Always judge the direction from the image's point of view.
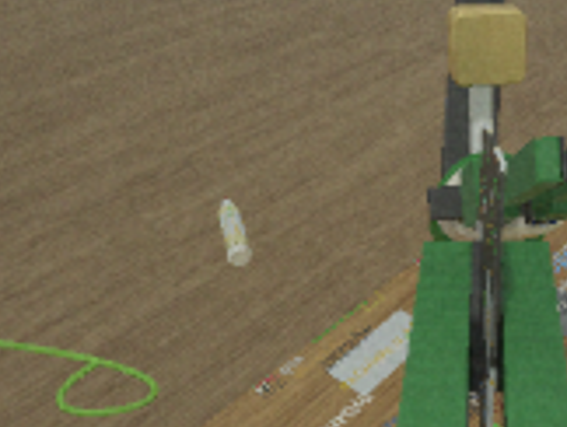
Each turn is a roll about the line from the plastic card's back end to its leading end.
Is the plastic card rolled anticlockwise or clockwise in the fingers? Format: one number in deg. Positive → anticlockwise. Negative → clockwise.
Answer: -3
